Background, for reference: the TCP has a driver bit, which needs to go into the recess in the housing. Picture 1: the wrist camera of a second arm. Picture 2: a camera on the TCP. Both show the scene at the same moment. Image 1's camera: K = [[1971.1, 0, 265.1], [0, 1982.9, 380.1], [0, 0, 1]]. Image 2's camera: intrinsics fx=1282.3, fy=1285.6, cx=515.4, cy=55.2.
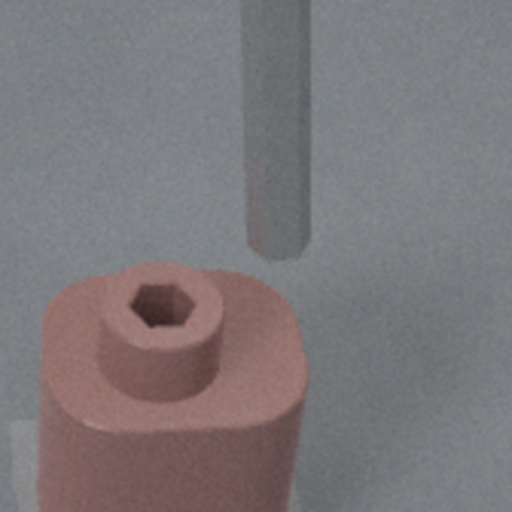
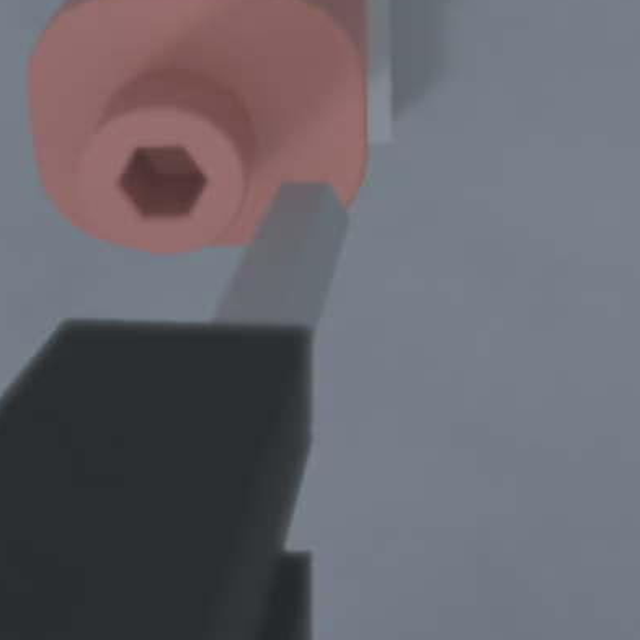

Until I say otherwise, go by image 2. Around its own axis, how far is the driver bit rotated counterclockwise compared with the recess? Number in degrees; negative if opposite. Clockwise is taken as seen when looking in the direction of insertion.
-1
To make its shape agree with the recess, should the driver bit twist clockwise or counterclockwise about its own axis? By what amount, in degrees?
1° counterclockwise
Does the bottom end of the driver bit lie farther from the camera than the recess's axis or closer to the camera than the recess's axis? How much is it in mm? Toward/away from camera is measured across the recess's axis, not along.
4.4 mm closer
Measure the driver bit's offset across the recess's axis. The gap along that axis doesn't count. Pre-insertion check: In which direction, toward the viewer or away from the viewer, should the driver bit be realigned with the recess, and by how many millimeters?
Away from the viewer, 4.4 mm
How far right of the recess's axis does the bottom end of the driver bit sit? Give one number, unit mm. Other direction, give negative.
15.4
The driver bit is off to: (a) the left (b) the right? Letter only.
b
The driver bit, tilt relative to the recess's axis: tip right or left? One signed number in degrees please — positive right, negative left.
7
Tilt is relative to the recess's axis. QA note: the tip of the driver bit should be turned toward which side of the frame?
Left
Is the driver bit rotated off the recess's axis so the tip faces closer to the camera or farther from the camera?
farther
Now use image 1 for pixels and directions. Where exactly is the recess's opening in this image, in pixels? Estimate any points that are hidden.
(163, 303)
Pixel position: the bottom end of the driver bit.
(279, 245)
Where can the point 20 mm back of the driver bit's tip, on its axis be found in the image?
(277, 125)
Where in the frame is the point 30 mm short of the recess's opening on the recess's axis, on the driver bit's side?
(177, 141)
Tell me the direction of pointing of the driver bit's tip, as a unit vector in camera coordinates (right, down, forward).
[0.02, 0.75, 0.66]
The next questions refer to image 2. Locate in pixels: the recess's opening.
(163, 183)
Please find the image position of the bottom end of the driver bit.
(306, 216)
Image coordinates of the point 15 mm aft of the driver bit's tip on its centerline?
(282, 275)
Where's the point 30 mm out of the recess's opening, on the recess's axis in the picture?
(112, 337)
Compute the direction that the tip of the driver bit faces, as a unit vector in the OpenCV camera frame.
[-0.01, -0.24, 0.97]
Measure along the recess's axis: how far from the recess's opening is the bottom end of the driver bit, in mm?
9.8 mm
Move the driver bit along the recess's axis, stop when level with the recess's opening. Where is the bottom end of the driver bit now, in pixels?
(310, 174)
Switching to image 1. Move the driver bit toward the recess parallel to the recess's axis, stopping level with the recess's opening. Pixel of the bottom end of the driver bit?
(271, 295)
